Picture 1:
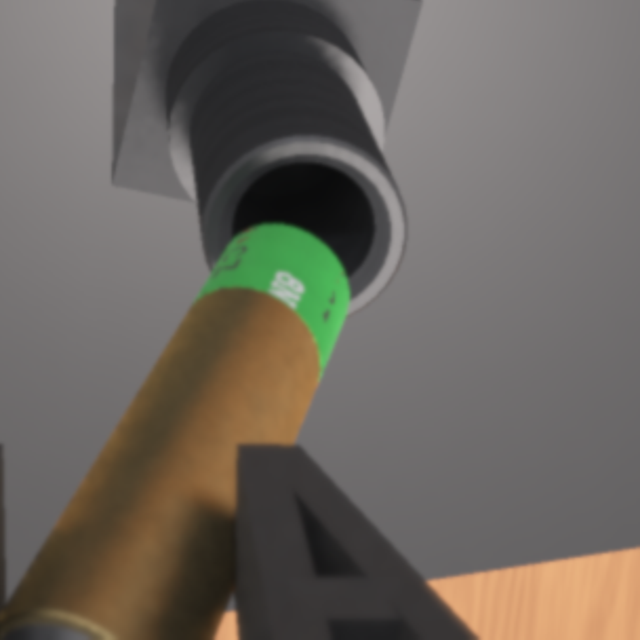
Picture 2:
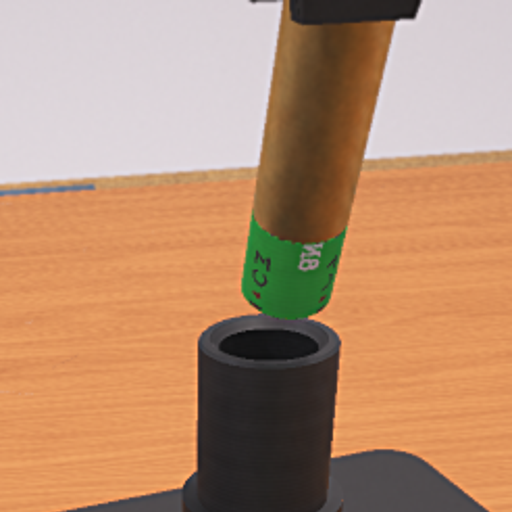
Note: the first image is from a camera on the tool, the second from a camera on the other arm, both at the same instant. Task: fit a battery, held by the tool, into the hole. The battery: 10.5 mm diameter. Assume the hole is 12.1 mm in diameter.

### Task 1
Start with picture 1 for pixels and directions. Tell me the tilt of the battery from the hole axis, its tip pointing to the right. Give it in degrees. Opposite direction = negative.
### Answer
20

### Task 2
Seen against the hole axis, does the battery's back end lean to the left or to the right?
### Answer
left

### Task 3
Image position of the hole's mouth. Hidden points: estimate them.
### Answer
(305, 235)

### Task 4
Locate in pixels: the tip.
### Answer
(284, 284)

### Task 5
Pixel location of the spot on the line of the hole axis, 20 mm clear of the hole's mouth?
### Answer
(343, 370)

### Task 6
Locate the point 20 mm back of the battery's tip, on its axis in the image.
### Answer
(209, 430)

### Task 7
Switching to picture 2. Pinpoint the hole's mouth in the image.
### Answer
(269, 337)

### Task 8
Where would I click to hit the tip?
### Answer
(285, 291)

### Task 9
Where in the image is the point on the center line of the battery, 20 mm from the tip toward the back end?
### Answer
(316, 129)

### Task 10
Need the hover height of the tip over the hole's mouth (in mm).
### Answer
6.4

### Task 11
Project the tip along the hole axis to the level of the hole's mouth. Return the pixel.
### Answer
(282, 344)

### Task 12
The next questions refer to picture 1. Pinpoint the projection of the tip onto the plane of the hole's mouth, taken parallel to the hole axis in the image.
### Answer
(275, 246)
